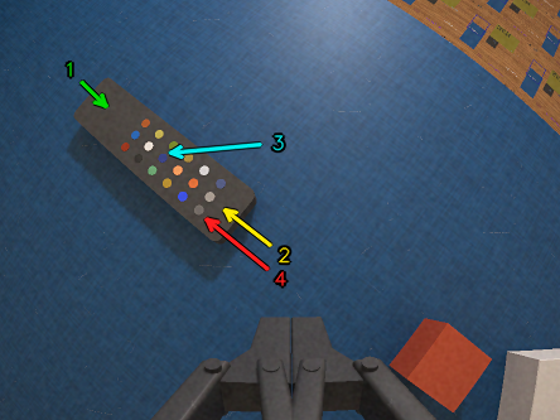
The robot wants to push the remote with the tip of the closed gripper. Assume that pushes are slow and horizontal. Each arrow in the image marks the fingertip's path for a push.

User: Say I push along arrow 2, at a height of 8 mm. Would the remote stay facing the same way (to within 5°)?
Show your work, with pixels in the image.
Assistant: The push goes from [269, 244] to [225, 210].
In the image, it goes mostly left.
The center of mass is at [156, 153].
The push's line passes through the center of mass.
Pushing left, through the center of mass, slides it with almost no turn.
Answer: Yes
